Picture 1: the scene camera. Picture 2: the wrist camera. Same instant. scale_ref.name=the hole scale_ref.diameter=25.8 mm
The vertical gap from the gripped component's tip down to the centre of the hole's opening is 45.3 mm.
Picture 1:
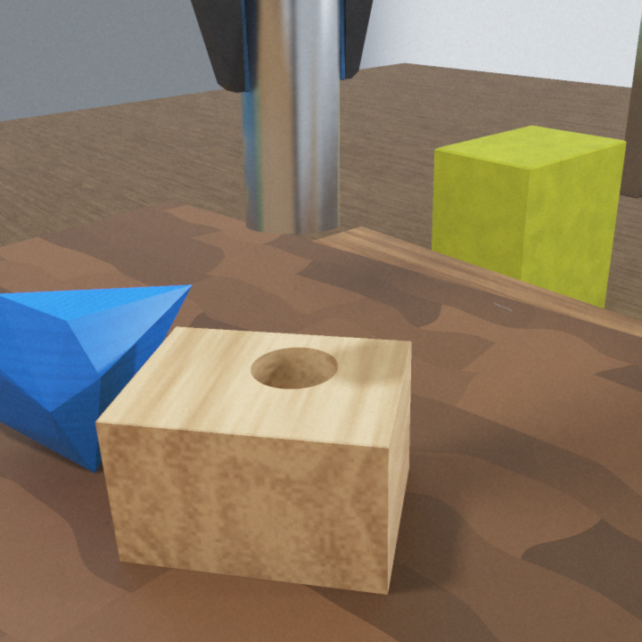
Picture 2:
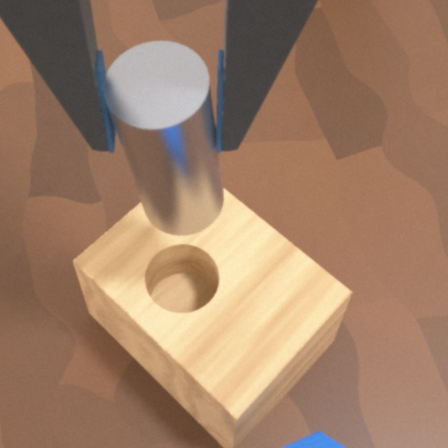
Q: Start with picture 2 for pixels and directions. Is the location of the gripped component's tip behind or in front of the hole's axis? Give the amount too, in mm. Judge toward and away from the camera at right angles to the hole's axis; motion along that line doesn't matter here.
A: 5 mm behind
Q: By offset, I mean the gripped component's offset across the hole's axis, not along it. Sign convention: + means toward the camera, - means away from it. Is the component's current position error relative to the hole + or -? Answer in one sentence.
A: The error is -.
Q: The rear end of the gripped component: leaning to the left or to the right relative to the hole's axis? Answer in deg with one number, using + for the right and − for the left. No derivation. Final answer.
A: -5
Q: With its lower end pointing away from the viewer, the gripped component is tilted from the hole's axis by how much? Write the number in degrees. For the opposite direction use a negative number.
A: 5
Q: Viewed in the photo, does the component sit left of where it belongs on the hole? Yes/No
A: No
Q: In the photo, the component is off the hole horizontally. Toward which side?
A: The right side
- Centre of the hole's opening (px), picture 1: (294, 367)
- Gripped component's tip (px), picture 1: (292, 224)
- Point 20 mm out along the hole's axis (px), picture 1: (291, 304)
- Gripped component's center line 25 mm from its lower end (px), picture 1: (290, 126)
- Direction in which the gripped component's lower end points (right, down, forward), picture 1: [0.01, 0.95, 0.32]
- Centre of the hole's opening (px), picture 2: (182, 277)
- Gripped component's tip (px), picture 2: (183, 197)
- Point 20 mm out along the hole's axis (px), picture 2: (180, 251)
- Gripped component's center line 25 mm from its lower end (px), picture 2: (173, 157)
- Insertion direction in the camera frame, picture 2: [0.01, 0.58, 0.82]
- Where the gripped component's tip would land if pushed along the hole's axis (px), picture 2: (185, 264)
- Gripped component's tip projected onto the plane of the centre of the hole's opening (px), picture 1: (299, 375)
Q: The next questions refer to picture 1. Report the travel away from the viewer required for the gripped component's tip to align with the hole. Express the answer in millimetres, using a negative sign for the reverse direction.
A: 5
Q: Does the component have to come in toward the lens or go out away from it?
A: out
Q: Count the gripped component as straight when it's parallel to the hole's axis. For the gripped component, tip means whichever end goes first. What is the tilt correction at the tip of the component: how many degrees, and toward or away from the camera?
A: 6° away from the camera
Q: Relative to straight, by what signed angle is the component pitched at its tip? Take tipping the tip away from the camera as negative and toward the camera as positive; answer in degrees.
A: +6°
